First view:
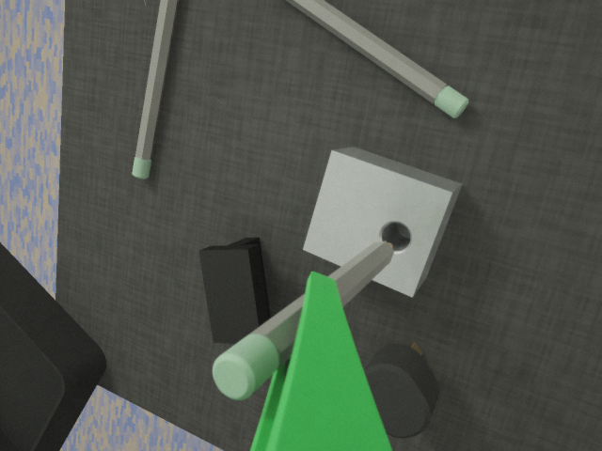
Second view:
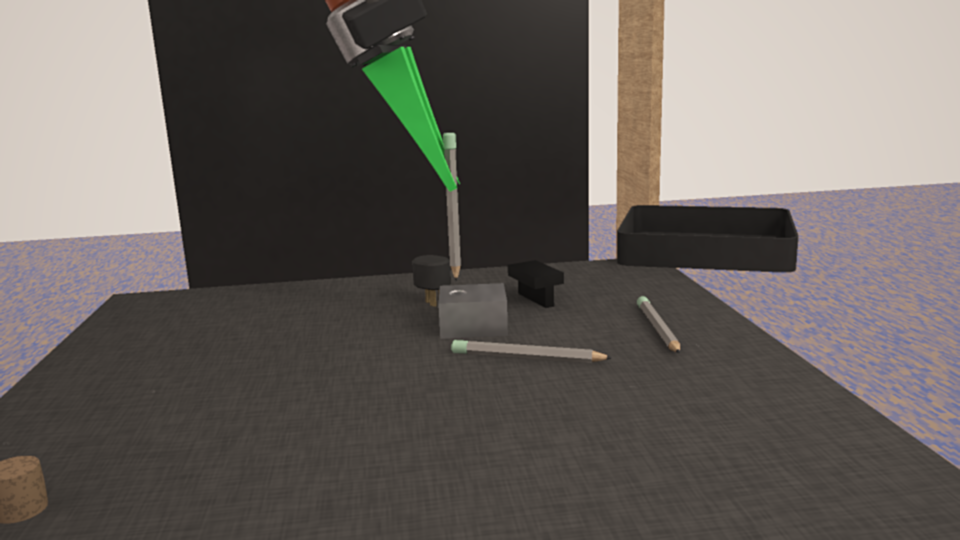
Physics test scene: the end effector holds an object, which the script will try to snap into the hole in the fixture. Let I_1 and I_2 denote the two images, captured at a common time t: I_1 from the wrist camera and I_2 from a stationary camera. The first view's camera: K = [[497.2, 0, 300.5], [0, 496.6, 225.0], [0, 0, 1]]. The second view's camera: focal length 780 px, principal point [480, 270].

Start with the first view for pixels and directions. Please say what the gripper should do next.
It's lined up and straight, so push it straight in.
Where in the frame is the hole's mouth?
[395, 237]
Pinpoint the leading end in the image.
[391, 244]
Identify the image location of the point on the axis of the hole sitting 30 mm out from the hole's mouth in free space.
[374, 254]
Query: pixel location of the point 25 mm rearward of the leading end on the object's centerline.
[373, 259]
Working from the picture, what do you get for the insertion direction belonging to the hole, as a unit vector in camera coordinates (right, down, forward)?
[0.42, -0.19, 0.89]
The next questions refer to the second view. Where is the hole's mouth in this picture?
[458, 292]
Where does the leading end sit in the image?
[456, 281]
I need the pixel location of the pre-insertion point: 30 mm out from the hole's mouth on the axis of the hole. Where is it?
[456, 257]
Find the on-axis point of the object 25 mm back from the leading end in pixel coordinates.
[454, 251]
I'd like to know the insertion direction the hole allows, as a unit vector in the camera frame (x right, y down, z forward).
[0.04, 0.96, 0.27]
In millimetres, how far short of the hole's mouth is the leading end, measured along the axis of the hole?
10.1 mm
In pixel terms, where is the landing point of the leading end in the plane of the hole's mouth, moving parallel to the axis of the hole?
[456, 292]
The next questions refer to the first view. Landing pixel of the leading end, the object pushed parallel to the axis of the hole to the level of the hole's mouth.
[397, 239]
